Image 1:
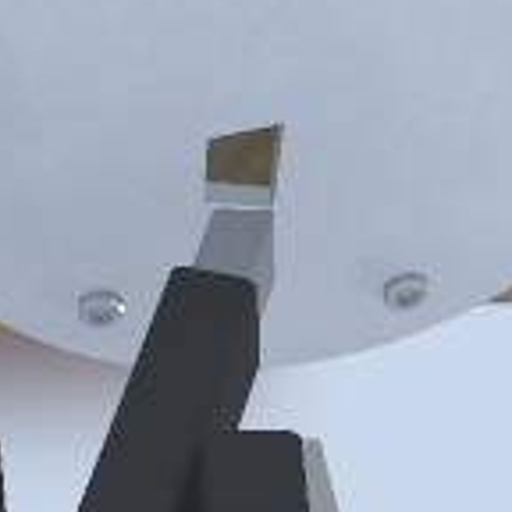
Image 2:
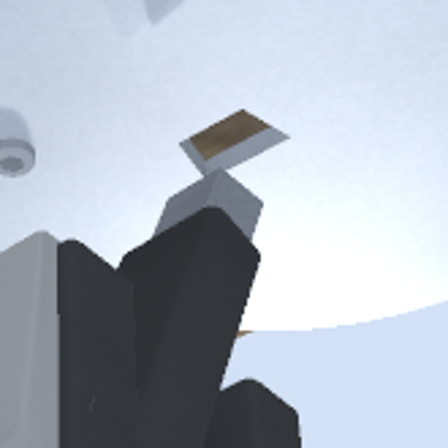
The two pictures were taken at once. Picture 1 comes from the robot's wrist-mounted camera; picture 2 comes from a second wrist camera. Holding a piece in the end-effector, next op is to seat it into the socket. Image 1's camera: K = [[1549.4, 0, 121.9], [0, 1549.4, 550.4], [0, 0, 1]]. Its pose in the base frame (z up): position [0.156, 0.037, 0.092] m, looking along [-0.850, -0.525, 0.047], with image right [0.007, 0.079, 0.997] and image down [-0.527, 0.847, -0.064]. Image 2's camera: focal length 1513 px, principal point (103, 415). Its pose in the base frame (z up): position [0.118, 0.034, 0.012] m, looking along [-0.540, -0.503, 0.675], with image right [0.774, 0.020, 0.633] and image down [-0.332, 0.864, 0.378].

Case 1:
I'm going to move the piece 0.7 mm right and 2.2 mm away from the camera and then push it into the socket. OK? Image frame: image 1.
Not yet. That move goes the wrong way. Swing the piece's back end 23° right, pivoting on its tip. Roll it 6° clockwise, as seen from its back end. Move the piece 0.7 mm right and 2.2 mm toward the camera. Then slide it straight in.
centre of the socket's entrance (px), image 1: (242, 169)
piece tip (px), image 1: (245, 238)
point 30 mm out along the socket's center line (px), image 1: (287, 438)
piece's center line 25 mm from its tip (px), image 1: (163, 466)
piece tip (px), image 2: (212, 201)
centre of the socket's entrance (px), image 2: (229, 143)
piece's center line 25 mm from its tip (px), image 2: (148, 368)
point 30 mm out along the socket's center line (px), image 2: (250, 403)
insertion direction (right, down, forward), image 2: [-0.02, -0.86, 0.50]
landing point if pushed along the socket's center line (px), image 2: (208, 151)
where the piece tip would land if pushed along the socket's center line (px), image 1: (237, 188)
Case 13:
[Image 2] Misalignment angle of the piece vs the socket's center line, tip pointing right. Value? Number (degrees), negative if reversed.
15
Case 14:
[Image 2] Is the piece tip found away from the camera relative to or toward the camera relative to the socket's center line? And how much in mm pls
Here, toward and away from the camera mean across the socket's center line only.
away, 1.0 mm
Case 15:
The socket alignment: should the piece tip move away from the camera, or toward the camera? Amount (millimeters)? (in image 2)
toward, 1.0 mm
